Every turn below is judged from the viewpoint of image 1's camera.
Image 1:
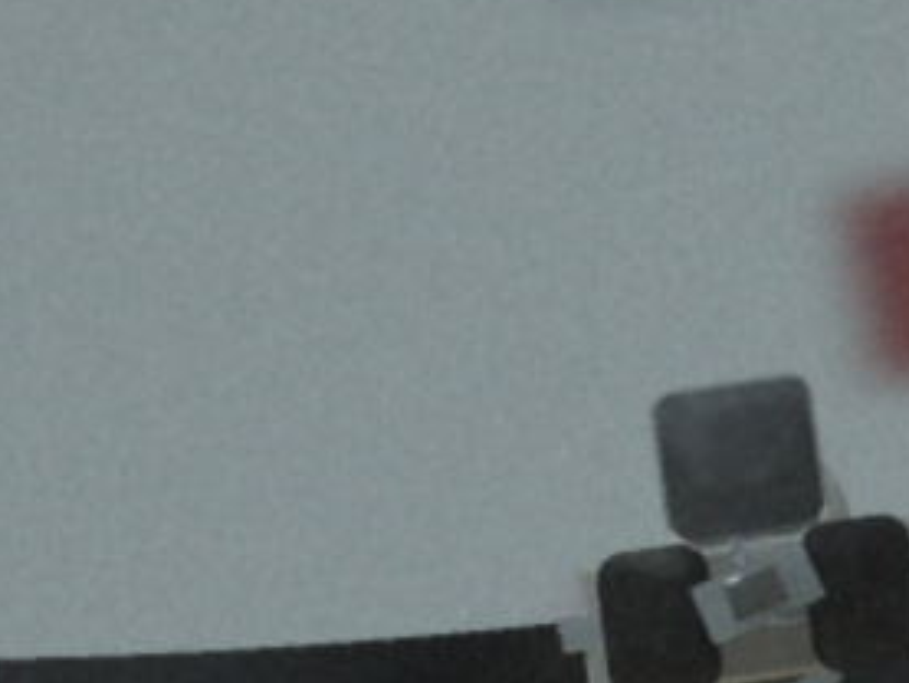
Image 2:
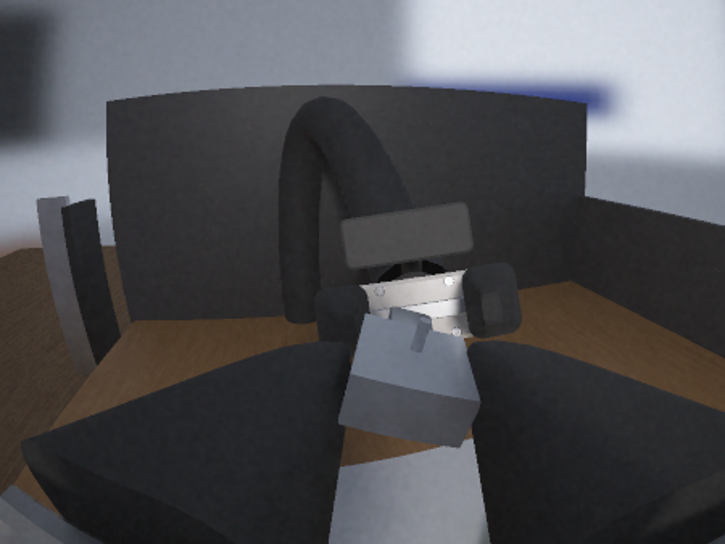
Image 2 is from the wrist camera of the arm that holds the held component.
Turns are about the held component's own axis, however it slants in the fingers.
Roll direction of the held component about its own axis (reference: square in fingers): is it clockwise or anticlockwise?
anticlockwise

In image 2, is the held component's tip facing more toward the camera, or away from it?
away
